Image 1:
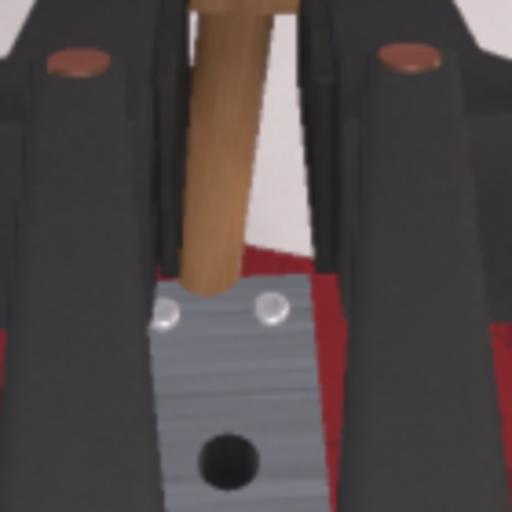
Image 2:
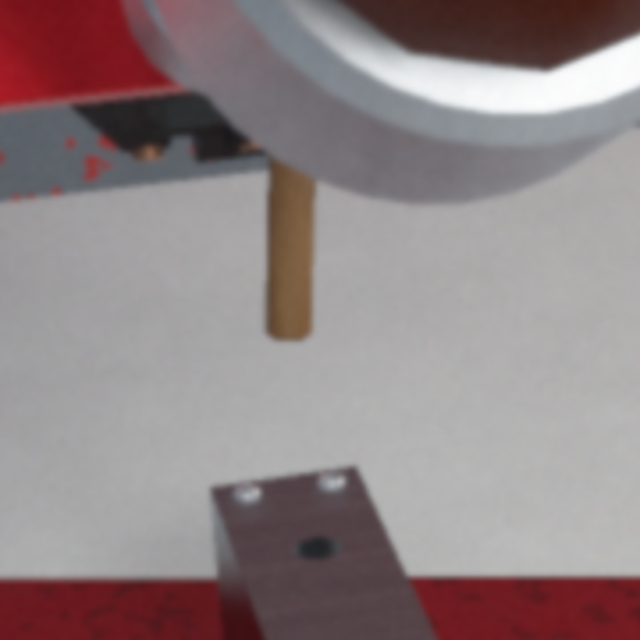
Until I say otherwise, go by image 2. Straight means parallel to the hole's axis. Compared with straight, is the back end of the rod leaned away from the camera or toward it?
Away from the camera

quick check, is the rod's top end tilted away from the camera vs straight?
yes

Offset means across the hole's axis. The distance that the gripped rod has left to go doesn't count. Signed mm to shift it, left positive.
-2.1 mm

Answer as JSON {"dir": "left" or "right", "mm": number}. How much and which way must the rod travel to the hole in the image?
{"dir": "right", "mm": 2.1}

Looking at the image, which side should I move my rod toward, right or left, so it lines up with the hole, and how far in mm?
Right, 2.1 mm

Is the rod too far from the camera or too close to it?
Too far from the camera, by 1.9 mm.

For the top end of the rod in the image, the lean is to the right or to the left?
right
